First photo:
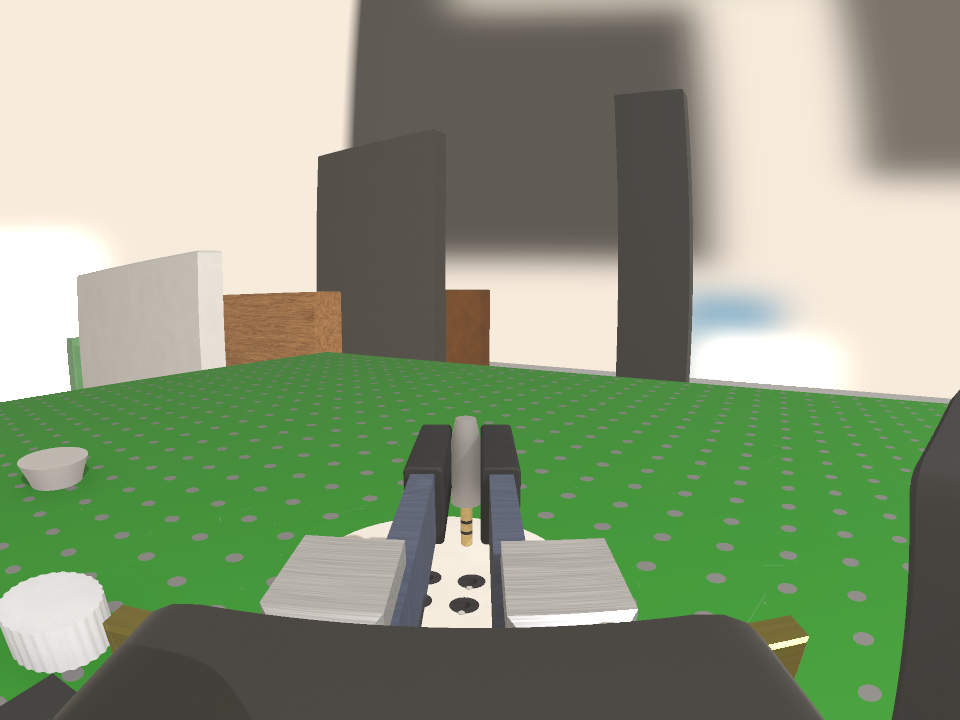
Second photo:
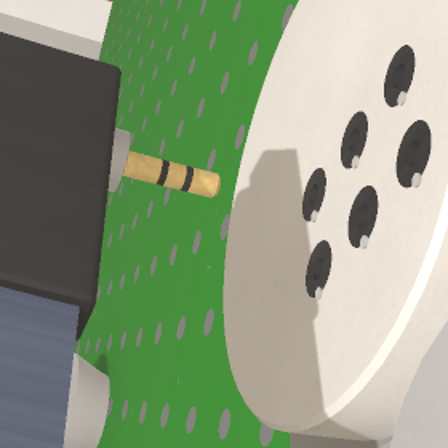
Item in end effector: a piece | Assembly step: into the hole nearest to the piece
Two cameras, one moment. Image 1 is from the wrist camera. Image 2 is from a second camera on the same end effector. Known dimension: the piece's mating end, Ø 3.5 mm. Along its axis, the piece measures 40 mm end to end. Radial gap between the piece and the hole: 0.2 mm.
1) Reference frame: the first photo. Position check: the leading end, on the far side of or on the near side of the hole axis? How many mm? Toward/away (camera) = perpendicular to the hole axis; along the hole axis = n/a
2 mm to the near side

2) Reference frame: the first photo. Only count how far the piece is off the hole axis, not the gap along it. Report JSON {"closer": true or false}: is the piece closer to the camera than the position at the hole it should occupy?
{"closer": true}

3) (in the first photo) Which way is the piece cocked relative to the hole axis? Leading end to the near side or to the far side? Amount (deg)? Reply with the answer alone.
0°
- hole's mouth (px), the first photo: (464, 605)
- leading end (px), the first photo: (466, 544)
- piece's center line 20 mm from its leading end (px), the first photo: (466, 483)
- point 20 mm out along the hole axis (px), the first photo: (463, 551)
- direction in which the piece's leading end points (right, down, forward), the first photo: [0.00, 0.99, 0.13]
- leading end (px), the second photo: (218, 186)
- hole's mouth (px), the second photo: (362, 216)
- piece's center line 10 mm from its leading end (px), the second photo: (149, 169)
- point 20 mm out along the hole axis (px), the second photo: (237, 188)
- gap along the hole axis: 23 mm
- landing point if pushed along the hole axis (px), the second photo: (367, 220)
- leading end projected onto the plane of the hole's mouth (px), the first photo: (467, 608)
